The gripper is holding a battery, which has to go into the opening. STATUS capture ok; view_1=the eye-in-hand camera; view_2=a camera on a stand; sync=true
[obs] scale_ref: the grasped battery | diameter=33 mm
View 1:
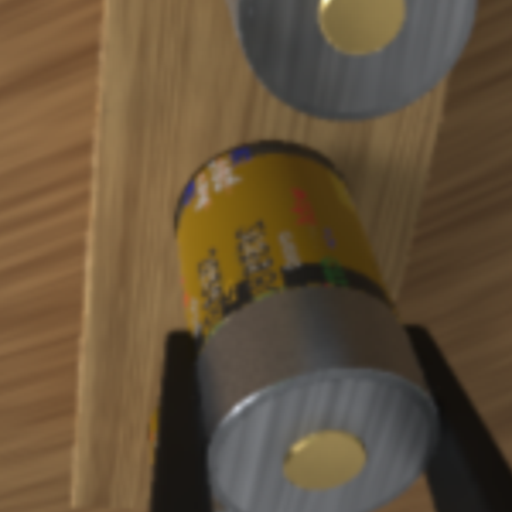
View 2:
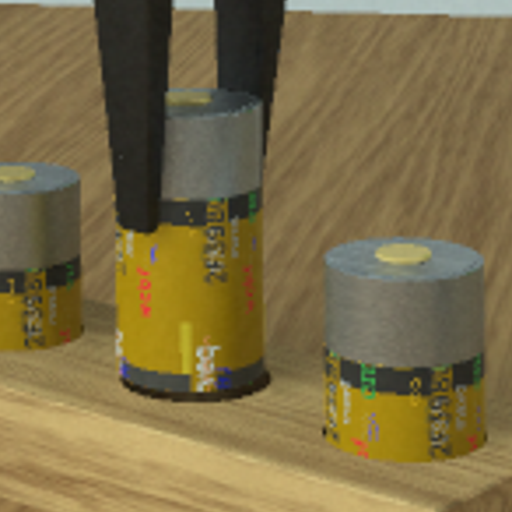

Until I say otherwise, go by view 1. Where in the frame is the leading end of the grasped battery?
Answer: [264, 218]
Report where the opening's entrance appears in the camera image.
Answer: [263, 218]
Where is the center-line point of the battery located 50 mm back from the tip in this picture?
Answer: [311, 403]
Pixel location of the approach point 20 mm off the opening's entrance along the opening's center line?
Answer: [279, 281]
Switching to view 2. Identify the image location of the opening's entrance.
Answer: [195, 378]
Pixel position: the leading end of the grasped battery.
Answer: [191, 370]
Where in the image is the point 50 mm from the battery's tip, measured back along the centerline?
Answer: [187, 150]
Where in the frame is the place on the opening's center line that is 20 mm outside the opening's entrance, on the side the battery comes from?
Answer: [194, 290]
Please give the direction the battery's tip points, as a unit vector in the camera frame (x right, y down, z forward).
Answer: [0.02, 0.99, 0.10]
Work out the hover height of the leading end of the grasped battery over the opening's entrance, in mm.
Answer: 2 mm
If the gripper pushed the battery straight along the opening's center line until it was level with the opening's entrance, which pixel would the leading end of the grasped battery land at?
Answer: [191, 377]
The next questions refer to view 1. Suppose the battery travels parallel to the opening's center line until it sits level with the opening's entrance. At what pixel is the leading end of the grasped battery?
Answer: [262, 213]
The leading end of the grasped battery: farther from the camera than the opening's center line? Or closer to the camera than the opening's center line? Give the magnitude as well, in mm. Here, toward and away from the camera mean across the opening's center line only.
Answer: Closer, 1 mm
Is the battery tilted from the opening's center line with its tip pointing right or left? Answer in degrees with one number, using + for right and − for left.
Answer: 0
